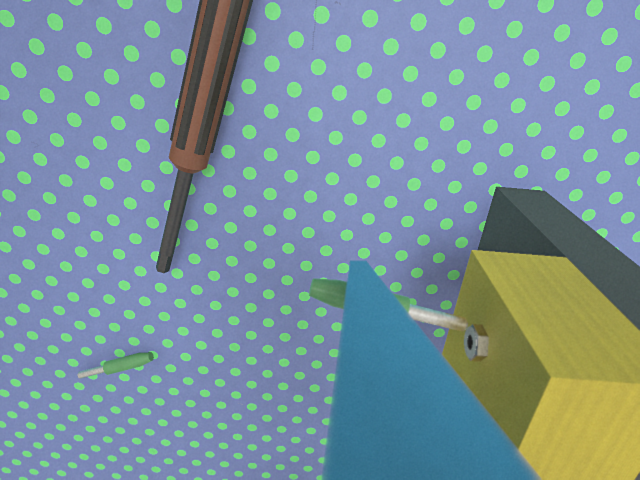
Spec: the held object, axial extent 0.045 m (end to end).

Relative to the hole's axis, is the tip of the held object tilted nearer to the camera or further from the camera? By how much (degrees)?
further, 5°

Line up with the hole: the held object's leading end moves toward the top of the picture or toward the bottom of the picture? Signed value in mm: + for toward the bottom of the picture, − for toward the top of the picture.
5

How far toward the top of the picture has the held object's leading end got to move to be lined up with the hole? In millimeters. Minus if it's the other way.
-5

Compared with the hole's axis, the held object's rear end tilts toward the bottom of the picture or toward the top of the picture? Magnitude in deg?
up, 9°
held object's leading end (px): x=465, y=324
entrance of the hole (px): x=470, y=342
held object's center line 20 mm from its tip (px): x=398, y=308
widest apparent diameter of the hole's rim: 15 px
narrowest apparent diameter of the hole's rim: 6 px
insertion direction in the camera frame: [1.00, 0.08, 0.03]
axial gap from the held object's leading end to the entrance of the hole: 2 mm
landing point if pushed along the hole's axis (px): x=471, y=325
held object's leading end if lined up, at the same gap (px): x=464, y=341
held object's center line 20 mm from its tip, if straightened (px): x=394, y=319
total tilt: 10°
